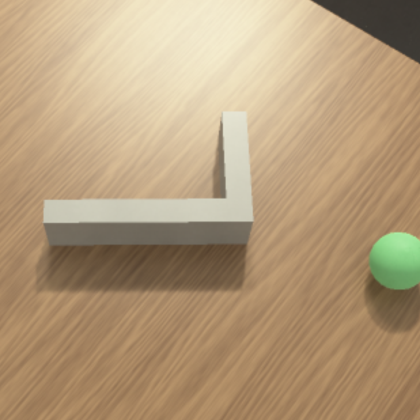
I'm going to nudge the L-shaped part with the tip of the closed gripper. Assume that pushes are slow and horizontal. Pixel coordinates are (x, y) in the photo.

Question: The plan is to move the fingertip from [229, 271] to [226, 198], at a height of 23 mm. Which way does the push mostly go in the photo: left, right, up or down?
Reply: up

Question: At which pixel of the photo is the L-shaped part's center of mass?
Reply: [177, 203]

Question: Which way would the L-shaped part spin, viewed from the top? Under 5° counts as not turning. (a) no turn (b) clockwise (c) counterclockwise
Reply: c
